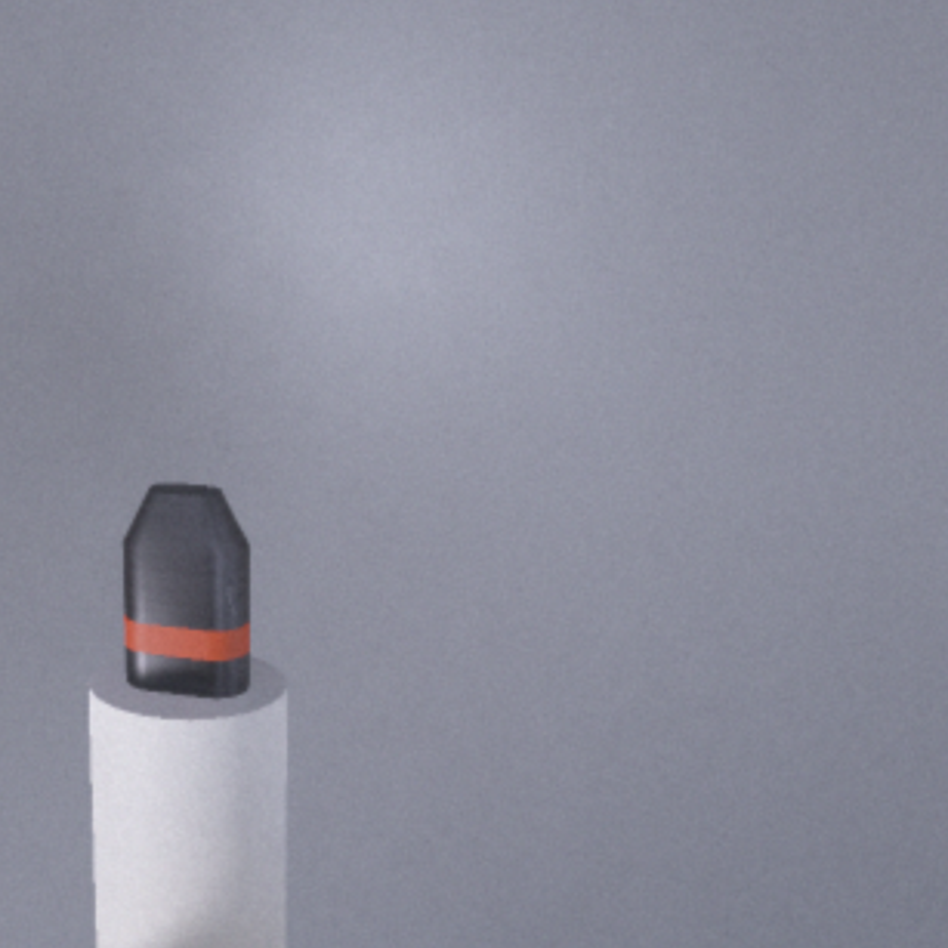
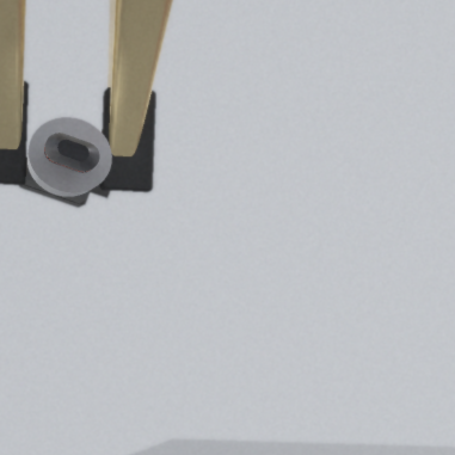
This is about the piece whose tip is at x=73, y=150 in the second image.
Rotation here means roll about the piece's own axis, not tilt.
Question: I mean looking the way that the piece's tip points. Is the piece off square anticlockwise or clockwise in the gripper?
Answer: anticlockwise

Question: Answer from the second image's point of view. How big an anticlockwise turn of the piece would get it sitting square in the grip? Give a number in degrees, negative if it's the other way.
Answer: +17
